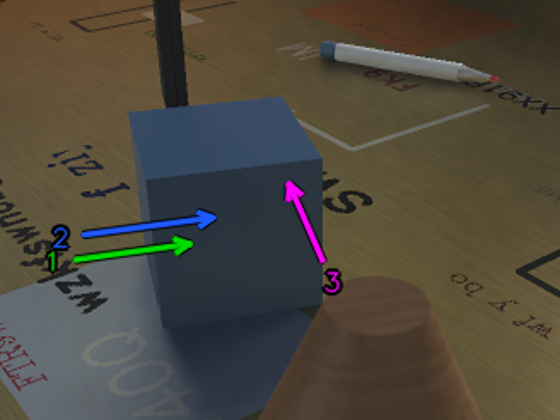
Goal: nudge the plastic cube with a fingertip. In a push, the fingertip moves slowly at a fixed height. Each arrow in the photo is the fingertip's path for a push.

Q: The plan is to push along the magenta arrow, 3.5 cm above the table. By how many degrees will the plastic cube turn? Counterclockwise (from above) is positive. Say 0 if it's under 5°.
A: 18
